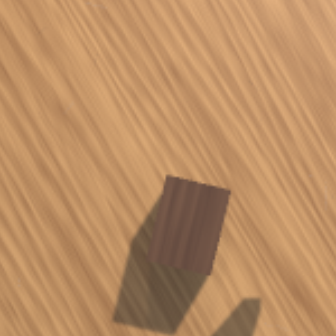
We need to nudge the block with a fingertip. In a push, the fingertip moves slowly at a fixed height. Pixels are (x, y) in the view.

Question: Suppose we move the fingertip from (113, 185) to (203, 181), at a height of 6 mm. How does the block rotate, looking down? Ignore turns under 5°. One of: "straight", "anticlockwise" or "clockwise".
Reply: clockwise

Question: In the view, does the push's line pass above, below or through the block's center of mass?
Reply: Above it
